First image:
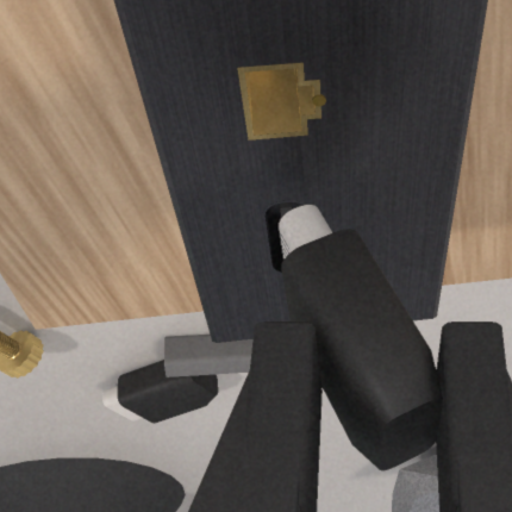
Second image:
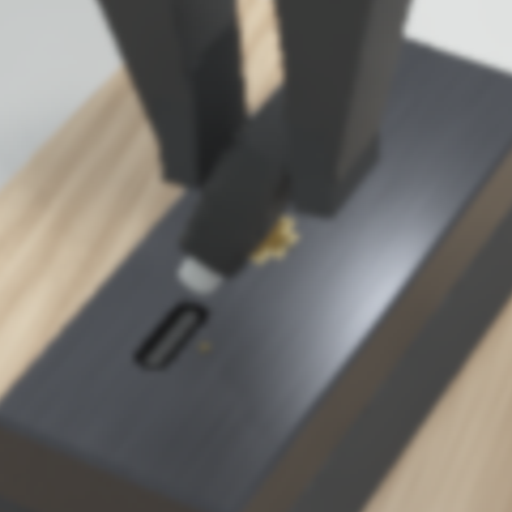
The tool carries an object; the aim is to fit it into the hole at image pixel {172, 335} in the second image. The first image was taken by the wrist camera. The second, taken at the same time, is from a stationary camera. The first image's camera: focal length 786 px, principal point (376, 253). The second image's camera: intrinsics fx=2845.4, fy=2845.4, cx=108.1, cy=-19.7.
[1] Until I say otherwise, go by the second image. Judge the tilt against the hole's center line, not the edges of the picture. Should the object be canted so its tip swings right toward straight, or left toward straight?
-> Right
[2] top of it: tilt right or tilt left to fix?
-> left
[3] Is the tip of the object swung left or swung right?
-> It's swung left.
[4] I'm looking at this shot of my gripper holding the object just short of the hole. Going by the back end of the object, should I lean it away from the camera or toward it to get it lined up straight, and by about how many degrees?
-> Away from the camera, 9°
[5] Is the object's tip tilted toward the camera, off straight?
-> No.
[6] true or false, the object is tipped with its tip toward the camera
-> false
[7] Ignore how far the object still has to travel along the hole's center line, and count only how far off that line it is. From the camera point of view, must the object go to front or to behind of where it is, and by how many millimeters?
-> To front, 9.9 mm
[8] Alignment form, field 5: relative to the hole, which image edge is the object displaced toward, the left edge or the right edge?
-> Right edge
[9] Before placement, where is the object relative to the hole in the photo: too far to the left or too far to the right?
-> It's too far to the right.
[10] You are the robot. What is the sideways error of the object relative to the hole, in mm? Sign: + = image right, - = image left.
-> +7.0 mm
